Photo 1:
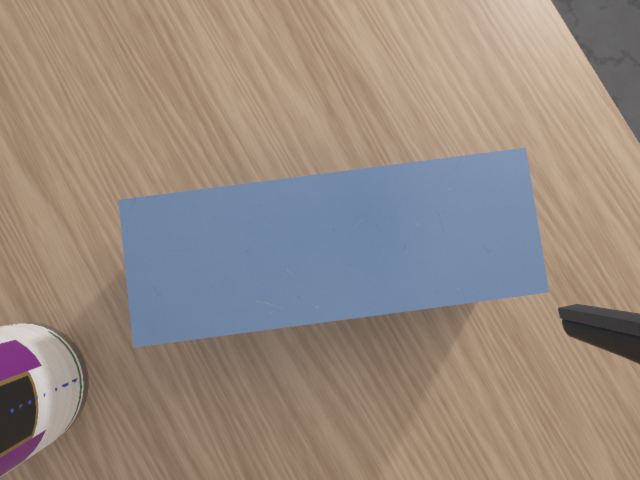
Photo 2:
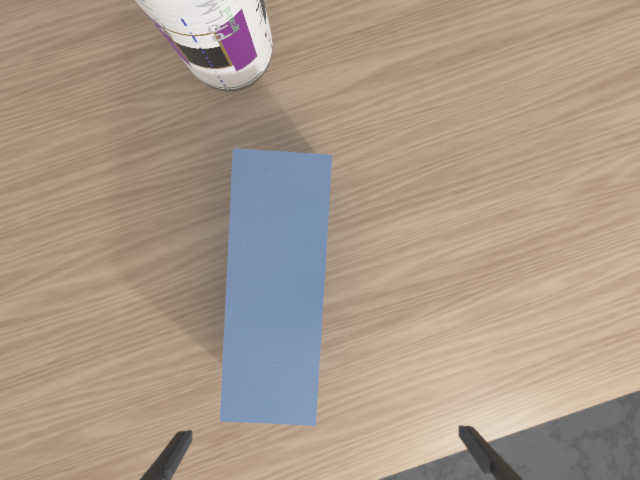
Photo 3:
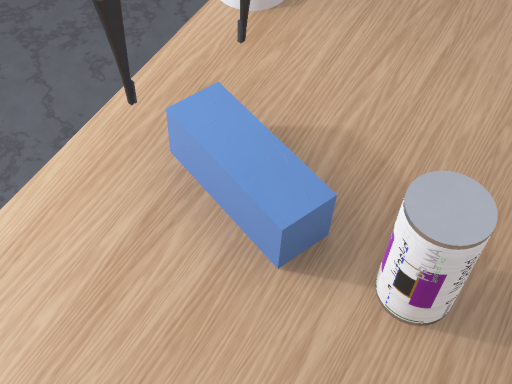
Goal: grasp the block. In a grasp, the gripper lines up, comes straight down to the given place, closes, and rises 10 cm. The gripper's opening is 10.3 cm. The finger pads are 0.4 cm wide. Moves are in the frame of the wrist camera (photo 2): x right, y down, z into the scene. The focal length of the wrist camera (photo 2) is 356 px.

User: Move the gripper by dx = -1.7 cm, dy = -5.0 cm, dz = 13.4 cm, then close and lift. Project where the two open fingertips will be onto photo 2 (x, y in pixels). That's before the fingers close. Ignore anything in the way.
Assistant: [233, 272] and [367, 271]

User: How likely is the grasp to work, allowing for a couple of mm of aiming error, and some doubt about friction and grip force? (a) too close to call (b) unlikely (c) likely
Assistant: c

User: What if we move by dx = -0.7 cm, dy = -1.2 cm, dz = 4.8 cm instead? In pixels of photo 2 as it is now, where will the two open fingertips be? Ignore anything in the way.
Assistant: [211, 361] and [409, 358]

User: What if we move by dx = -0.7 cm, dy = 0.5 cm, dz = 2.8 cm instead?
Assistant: [198, 411] and [418, 407]

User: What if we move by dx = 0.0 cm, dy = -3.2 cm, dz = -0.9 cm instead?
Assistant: [184, 358] and [466, 355]

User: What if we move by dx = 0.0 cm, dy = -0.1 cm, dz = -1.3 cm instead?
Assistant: [179, 453] and [471, 447]
